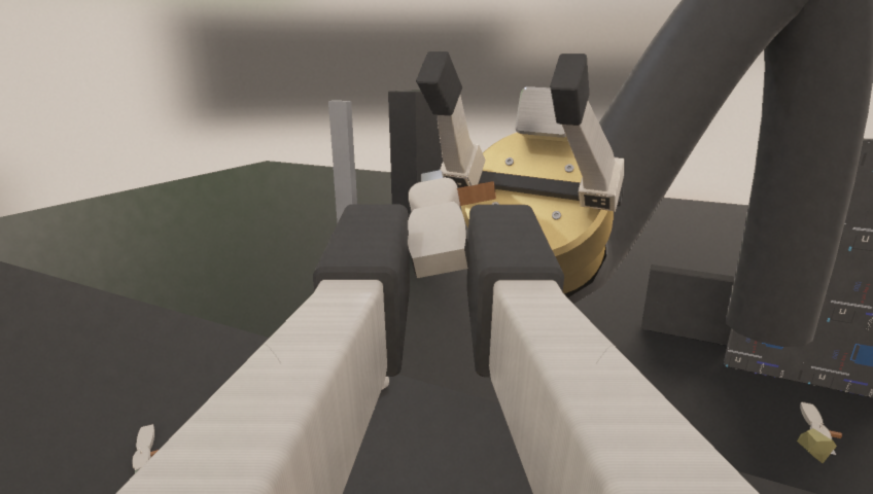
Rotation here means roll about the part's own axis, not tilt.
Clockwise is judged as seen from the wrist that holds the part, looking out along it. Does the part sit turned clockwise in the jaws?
no
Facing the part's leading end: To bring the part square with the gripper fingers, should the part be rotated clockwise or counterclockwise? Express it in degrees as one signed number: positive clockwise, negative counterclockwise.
-11.0
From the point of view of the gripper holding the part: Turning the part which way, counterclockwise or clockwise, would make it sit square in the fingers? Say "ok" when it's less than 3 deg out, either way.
clockwise
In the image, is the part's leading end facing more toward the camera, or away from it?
away
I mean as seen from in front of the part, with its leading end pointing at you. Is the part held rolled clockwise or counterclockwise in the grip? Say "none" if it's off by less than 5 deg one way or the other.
clockwise
